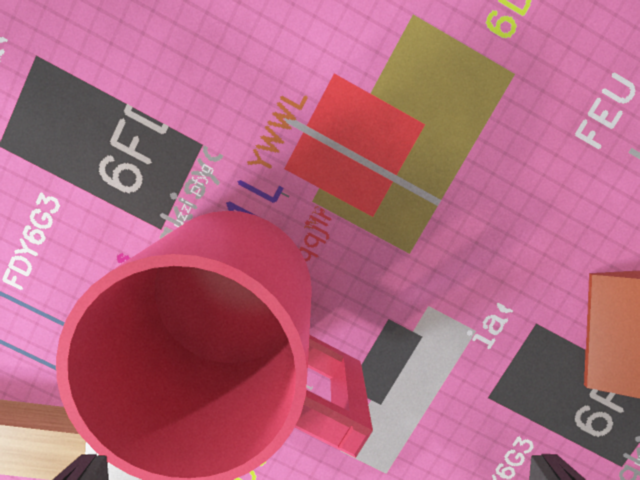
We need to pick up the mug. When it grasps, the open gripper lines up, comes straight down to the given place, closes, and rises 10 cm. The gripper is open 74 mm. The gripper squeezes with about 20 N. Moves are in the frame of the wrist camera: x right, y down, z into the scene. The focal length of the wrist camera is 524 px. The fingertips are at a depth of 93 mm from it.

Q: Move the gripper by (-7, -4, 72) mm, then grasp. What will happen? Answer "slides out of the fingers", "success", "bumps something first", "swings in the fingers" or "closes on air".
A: success
